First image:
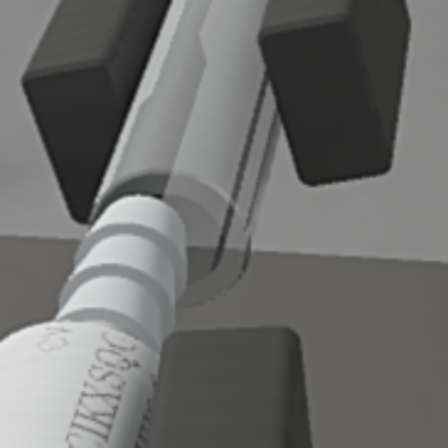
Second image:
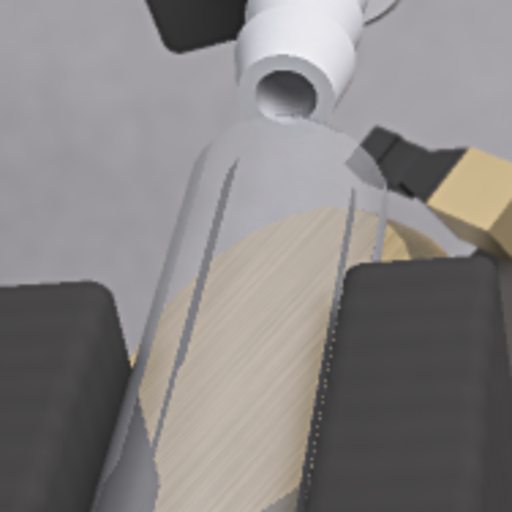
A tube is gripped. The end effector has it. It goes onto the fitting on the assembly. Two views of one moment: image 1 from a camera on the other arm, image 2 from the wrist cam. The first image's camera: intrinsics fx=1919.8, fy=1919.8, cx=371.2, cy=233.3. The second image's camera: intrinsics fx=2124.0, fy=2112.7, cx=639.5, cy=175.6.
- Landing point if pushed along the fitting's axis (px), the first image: (157, 281)
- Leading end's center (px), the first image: (169, 240)
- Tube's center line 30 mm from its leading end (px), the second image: (226, 480)
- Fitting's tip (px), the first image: (143, 232)
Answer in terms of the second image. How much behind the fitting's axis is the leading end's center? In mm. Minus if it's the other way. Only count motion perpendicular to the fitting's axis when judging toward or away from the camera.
4.3
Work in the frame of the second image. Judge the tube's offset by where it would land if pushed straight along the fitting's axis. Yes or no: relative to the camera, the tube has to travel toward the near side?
Yes
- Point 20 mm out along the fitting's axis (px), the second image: (247, 256)
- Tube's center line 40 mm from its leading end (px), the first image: (234, 30)
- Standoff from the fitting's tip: 6.1 mm
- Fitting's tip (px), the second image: (286, 96)
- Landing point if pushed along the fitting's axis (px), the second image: (299, 152)
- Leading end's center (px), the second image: (289, 198)
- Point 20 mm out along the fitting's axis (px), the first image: (183, 113)
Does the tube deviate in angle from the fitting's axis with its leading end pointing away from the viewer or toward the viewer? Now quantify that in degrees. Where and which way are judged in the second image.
0°
